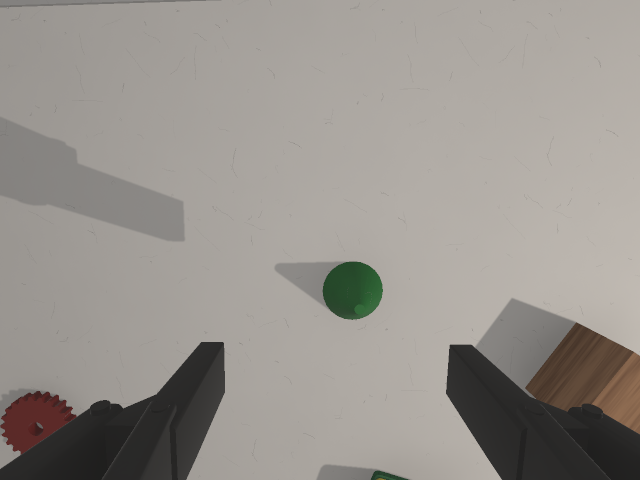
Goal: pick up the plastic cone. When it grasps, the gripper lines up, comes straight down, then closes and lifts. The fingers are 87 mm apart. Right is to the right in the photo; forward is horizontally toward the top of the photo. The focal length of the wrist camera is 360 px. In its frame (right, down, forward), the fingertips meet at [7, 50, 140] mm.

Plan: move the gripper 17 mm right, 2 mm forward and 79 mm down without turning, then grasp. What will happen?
It's held firmly, and lifts cleanly.

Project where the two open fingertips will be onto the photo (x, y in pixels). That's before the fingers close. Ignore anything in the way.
[284, 299] and [427, 301]

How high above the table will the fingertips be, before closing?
22 mm

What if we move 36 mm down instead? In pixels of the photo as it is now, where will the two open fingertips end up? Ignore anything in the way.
[242, 331] and [420, 333]

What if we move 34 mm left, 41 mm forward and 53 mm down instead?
[180, 242] and [348, 244]

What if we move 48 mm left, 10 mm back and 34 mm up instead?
[35, 457] and [328, 459]

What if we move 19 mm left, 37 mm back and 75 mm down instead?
[226, 363] and [369, 364]

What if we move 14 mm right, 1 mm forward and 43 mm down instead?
[272, 322] and [443, 324]

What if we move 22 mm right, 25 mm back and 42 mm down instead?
[289, 371] and [457, 373]

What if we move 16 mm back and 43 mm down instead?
[246, 355] and [415, 356]
